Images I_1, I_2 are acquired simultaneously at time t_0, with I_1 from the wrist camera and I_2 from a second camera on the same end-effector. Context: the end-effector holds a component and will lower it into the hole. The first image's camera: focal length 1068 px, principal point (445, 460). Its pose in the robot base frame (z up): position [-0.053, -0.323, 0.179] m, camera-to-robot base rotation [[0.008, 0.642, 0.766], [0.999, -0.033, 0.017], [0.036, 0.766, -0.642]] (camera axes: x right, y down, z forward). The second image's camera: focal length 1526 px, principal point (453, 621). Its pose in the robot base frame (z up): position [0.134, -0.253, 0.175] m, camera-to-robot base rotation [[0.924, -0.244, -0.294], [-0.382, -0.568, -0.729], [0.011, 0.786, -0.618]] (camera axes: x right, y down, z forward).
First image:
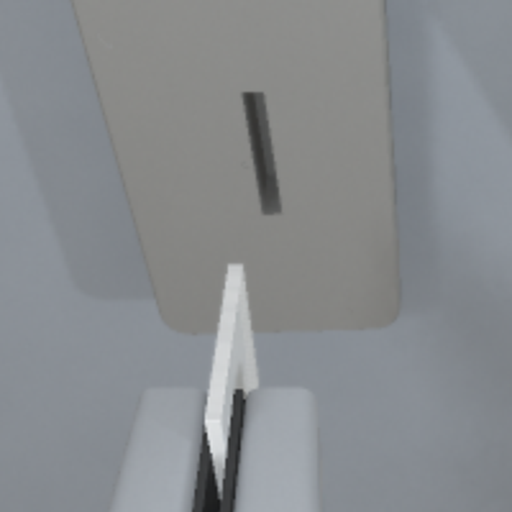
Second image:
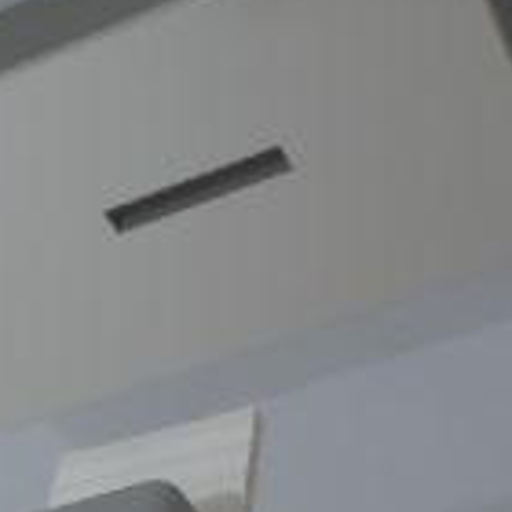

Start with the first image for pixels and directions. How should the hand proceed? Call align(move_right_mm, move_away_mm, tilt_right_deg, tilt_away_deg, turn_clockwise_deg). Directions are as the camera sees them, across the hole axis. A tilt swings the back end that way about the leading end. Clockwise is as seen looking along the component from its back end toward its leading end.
align(-0.4, -0.3, 0, 2, -2)
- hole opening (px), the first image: (263, 156)
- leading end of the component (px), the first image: (244, 326)
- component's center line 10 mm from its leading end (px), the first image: (238, 370)
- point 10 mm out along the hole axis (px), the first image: (258, 189)
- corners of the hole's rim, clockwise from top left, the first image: (241, 92), (263, 92), (282, 214), (262, 214)
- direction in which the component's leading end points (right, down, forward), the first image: [-0.04, -0.75, 0.66]
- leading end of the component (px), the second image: (160, 437)
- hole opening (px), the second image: (197, 190)
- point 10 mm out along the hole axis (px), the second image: (189, 240)
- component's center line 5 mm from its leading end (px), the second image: (154, 470)
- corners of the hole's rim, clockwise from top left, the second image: (102, 212), (279, 145), (293, 169), (118, 234)
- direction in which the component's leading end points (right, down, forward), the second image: [0.01, -0.79, 0.61]
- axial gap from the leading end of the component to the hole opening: 44.7 mm
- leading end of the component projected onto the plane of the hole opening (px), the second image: (198, 187)
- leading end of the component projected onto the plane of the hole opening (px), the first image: (265, 158)
